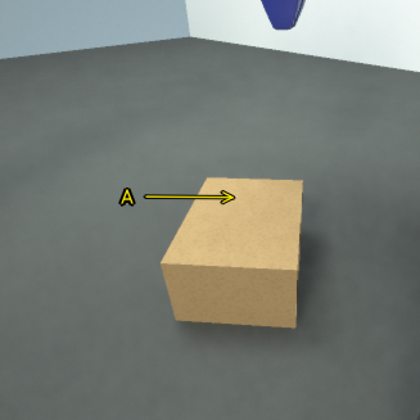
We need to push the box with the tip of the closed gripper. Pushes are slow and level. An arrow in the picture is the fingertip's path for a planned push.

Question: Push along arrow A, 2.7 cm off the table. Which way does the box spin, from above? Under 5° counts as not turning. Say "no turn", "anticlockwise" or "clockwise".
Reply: clockwise

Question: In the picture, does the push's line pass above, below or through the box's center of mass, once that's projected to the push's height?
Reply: Above it

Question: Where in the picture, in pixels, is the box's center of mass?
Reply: [245, 243]

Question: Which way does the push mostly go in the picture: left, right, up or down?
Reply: right
